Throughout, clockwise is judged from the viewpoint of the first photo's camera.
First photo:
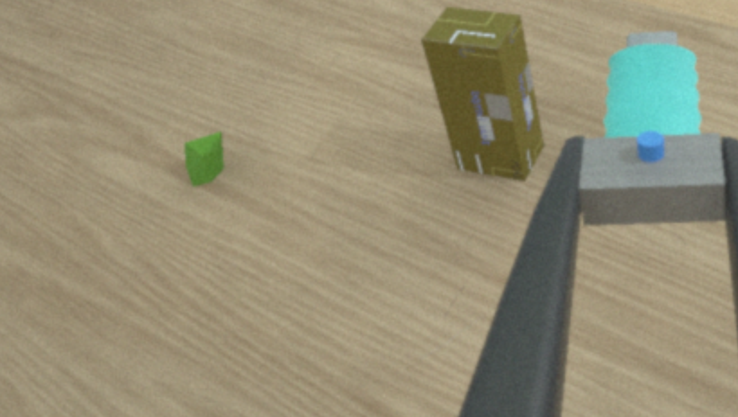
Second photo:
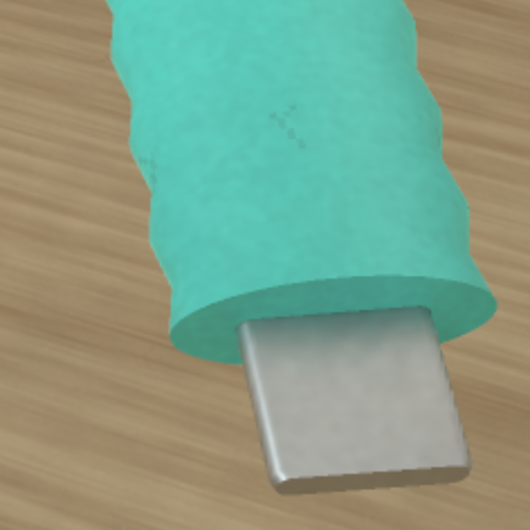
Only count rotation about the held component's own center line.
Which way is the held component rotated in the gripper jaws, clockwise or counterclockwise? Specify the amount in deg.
3.5° counterclockwise
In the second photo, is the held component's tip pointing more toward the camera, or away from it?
Toward
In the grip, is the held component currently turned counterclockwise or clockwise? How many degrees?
3.5° counterclockwise
